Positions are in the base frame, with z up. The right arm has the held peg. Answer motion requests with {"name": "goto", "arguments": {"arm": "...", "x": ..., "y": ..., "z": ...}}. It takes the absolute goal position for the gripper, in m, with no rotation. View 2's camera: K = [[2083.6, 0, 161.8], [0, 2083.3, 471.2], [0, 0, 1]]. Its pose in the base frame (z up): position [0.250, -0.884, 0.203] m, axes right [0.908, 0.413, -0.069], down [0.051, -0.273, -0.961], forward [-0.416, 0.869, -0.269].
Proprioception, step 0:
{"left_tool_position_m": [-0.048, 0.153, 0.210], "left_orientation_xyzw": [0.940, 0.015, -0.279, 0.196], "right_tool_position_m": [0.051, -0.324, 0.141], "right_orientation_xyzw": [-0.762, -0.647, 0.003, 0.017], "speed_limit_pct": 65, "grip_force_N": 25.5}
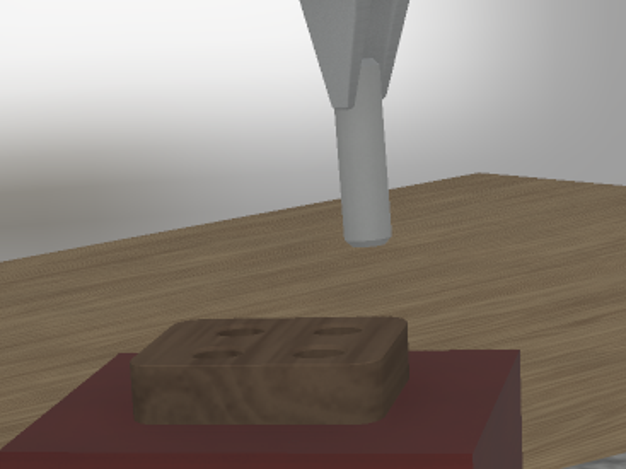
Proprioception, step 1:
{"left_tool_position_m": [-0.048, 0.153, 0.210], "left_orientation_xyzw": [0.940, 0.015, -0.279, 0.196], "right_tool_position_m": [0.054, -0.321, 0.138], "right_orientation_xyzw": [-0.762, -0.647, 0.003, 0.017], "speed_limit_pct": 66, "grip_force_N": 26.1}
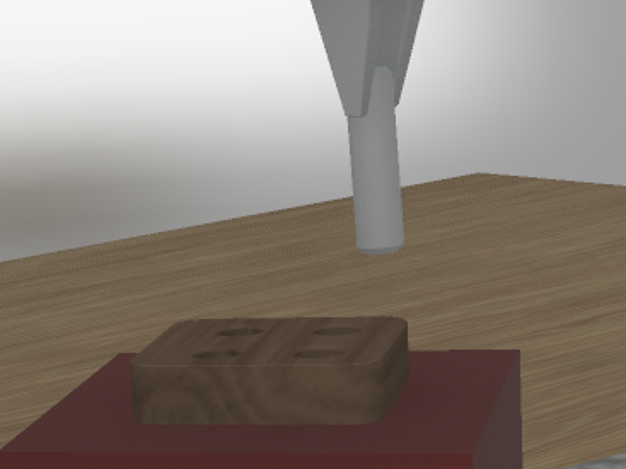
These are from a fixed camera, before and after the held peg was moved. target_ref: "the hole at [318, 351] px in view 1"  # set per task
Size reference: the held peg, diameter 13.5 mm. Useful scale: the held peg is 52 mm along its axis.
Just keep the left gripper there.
{"name": "goto", "arguments": {"arm": "left", "x": -0.048, "y": 0.153, "z": 0.210}}

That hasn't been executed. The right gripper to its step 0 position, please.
{"name": "goto", "arguments": {"arm": "right", "x": 0.051, "y": -0.324, "z": 0.141}}
